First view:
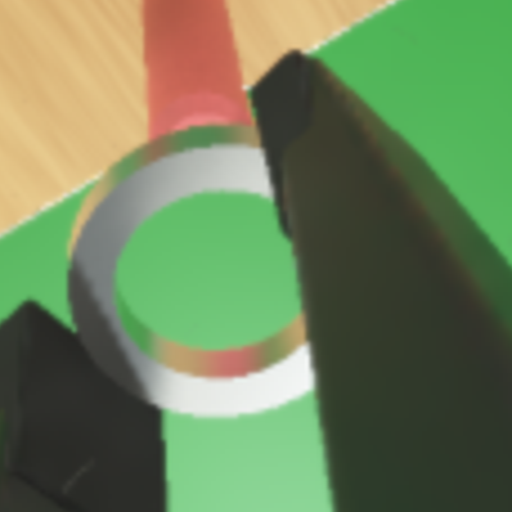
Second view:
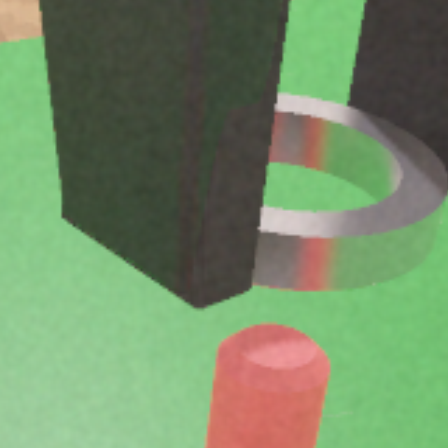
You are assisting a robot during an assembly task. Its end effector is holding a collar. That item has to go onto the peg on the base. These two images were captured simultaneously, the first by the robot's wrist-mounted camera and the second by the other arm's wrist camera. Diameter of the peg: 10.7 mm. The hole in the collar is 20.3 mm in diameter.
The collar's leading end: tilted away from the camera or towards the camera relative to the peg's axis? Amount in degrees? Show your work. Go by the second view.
If it were straight, the collar would be seen about 64° from end-on
It's seen about 63° from end-on
Its rear end leans 64 - 63 = 1° towards the camera, so its leading end points away from the camera
Answer: away, 1°

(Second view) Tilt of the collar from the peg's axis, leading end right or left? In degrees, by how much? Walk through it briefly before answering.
Leading end at [281, 211]
10 mm back along its center line: [297, 107]
If it were straight, that would be at [297, 107]
The difference has a component of 0.5 px right
At about 11.45 px/mm, that's 0.5 / 11.45 = 0.0 mm
Its rear end leans asin(0.0 / 10) = 0° that way
Answer: 0°

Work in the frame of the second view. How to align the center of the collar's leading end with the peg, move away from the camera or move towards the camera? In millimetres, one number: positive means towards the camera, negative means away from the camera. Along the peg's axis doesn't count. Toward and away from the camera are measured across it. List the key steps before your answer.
The second view: leading end at [281, 211], peg at [275, 345]
The first view: leading end at [219, 260], peg at [203, 148]
Let g be the gap along the axis, d the offset away from the second view's camera, and s the offset to the right in the second view
s ≈ -1.4 mm
In the second view it looks 12.2 mm out along the axis: 0.85 g + 0.53 d = 12.2
In the first view it looks 10.8 mm out along the axis: 0.42 g + 0.89 d - 0.16 s = 10.8
Solving: g = 9.8 mm, d = 7.2 mm
Answer: 7.2

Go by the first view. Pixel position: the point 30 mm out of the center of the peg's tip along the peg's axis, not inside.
[224, 303]

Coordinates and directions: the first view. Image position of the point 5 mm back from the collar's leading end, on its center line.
[222, 286]

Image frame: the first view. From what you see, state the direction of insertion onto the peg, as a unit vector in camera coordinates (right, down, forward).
[0.00, -0.44, 0.90]

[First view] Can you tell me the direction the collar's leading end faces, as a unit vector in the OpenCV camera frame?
[0.01, -0.43, 0.90]

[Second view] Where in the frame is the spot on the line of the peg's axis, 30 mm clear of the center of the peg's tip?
[327, 23]

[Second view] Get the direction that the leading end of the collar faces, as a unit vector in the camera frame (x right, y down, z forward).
[-0.11, 0.77, 0.63]

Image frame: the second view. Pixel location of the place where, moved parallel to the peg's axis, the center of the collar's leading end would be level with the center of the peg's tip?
[267, 304]

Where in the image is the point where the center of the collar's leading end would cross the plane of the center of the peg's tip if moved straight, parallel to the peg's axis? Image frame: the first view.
[213, 212]
